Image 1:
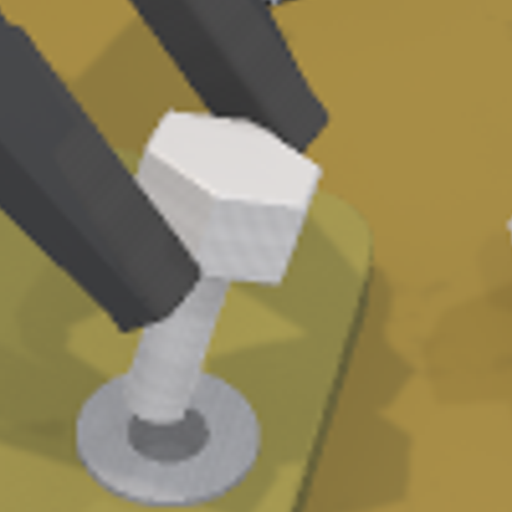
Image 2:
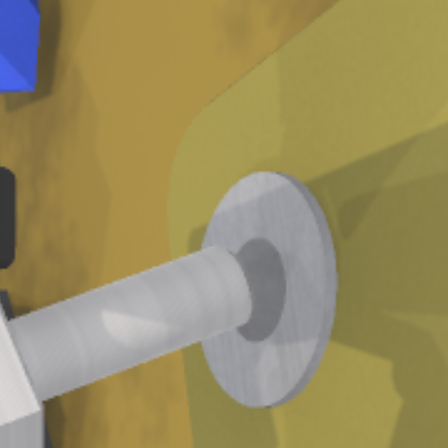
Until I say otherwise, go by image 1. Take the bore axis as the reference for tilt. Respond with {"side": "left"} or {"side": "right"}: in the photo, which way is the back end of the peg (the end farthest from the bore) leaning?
{"side": "right"}
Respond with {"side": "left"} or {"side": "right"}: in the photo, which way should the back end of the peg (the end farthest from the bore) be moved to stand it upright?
{"side": "left"}
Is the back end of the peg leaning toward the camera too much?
No
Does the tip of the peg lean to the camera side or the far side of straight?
It leans to the camera side, by 15°.
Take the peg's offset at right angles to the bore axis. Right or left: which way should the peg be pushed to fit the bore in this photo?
It should be pushed to the right.
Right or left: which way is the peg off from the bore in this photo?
It's off to the left.
